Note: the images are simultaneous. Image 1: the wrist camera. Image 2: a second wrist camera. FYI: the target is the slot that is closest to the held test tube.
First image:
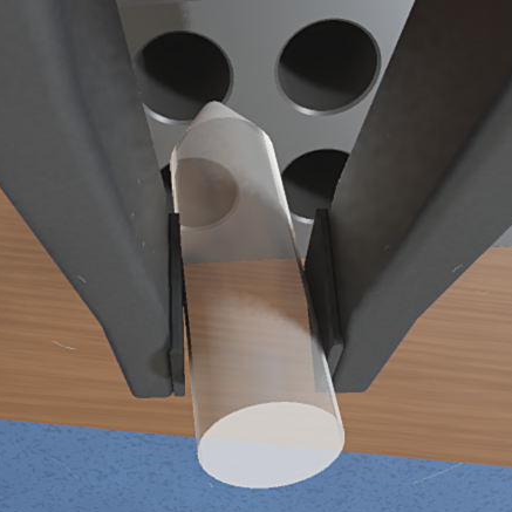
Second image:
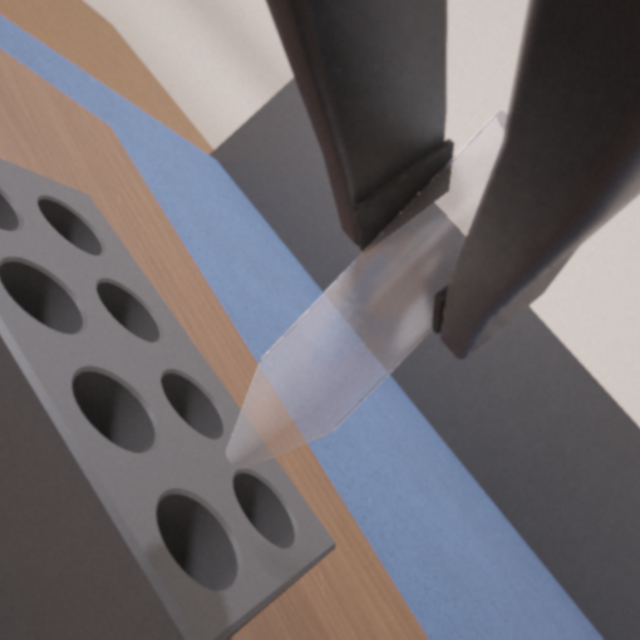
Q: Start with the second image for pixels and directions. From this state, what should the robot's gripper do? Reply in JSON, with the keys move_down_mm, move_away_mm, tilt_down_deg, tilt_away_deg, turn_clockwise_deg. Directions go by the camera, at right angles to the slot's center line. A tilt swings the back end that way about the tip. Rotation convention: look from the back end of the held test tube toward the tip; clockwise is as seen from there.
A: {"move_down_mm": 7.0, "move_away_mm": -0.6, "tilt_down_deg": 5, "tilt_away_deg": -1, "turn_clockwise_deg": 0}
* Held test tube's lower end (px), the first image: (213, 112)
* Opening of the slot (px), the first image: (181, 80)
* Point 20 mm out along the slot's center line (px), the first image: (179, 131)
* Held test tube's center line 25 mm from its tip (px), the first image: (226, 185)
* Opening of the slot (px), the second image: (201, 537)
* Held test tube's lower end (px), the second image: (235, 459)
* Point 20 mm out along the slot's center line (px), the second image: (277, 471)
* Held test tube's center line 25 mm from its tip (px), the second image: (323, 367)
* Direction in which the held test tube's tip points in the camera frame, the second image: [-0.69, 0.72, 0.03]
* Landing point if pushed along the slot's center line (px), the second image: (180, 508)
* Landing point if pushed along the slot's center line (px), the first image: (213, 75)
